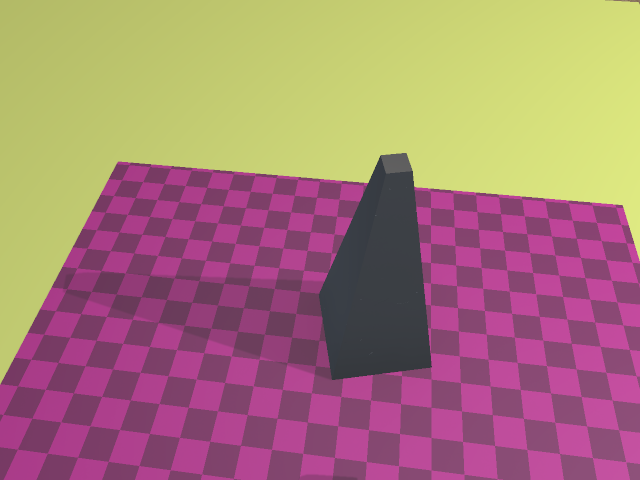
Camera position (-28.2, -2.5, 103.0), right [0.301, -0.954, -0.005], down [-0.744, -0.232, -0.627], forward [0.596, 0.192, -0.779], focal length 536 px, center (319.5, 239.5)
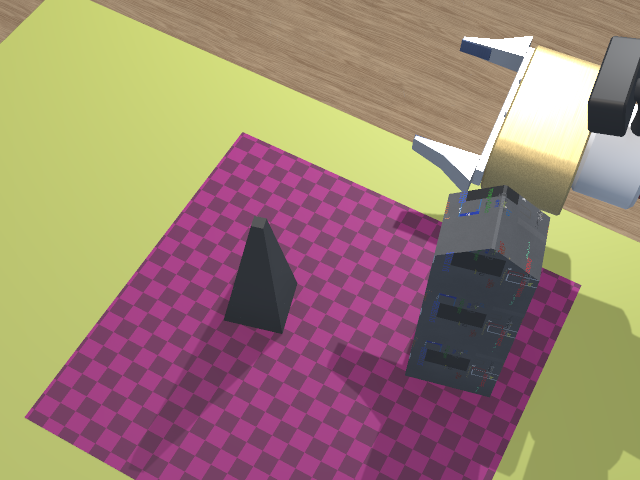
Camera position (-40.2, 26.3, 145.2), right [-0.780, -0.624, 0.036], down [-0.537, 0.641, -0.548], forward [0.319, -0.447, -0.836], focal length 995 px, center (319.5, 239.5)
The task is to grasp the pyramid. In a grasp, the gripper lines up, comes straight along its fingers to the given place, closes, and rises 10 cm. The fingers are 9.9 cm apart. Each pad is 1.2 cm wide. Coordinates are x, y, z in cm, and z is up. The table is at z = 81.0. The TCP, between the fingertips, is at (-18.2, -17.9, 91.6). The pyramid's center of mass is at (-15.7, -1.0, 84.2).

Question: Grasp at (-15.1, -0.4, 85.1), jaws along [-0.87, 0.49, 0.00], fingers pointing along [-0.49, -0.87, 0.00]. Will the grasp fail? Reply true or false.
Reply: true
